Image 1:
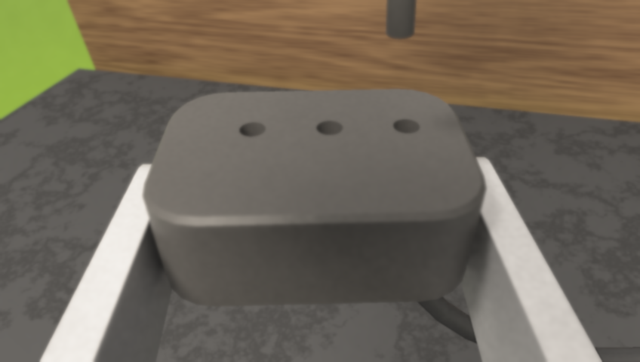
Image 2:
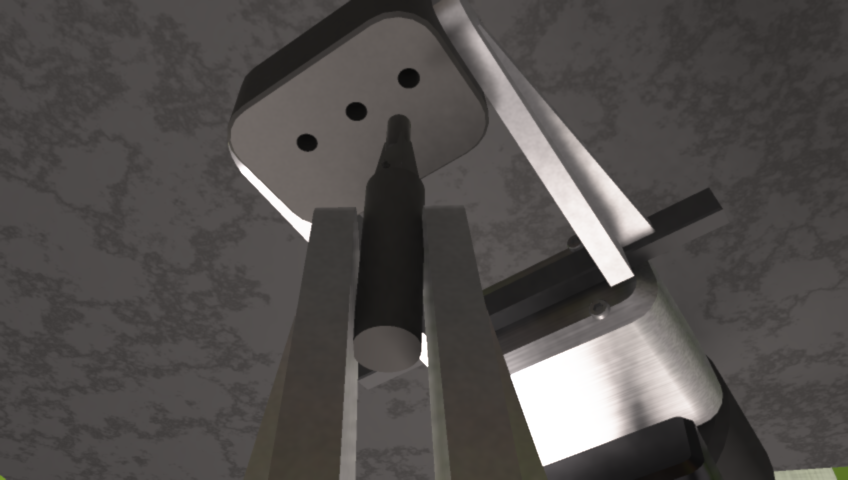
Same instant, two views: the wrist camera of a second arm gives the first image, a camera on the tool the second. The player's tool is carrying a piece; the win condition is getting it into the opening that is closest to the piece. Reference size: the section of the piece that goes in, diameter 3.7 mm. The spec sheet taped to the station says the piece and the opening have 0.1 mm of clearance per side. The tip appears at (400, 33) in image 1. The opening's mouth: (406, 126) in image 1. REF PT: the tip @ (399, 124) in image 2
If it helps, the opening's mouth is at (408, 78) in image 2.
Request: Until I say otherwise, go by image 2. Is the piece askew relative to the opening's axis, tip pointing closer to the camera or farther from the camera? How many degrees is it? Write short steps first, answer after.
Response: Tip at (399, 124)
30 mm back along its center line: (392, 247)
If it were straight, that would be at (404, 247)
The difference has a component of 1.2 px closer to the camera
At about 6.06 px/mm, that's 1.2 / 6.06 = 0.2 mm
Its rear end leans asin(0.2 / 30) = 0° that way
Answer: 0°
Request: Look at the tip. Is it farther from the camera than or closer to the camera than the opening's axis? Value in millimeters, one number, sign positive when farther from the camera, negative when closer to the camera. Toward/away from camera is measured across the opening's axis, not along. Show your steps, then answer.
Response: Image 2: tip at (399, 124), opening at (408, 78)
Image 1: tip at (400, 33), opening at (406, 126)
Let g be the gap along the axis, d the offset away from image 2's camera, and s the offset to the right in image 2
s ≈ -2.1 mm
In image 2 it looks 6.9 mm out along the axis: 0.45 g + 0.89 d + 0.02 s = 6.9
In image 1 it looks 11.9 mm out along the axis: 0.85 g - 0.5 d - 0.17 s = 11.9
Solving: g = 14.0 mm, d = 0.7 mm
Answer: 0.7
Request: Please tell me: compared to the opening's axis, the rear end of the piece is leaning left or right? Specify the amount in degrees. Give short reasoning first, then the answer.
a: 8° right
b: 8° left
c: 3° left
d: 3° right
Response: Tip at (399, 124)
30 mm back along its center line: (392, 247)
If it were straight, that would be at (404, 247)
The difference has a component of 12.2 px left
At about 8.03 px/mm, that's 12.2 / 8.03 = 1.5 mm
Its rear end leans asin(1.5 / 30) = 3° that way, so its tip points right
Answer: c
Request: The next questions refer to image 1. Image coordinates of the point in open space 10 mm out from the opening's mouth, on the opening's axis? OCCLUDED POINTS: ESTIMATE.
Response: (413, 63)
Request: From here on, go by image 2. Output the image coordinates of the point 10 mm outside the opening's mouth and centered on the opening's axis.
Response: (410, 106)
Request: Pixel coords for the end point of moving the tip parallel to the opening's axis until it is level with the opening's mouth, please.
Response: (397, 82)
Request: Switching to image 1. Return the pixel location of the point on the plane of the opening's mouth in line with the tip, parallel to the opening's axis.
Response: (391, 124)
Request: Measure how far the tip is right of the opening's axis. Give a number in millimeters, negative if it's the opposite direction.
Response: -2.2
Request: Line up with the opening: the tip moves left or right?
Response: Right
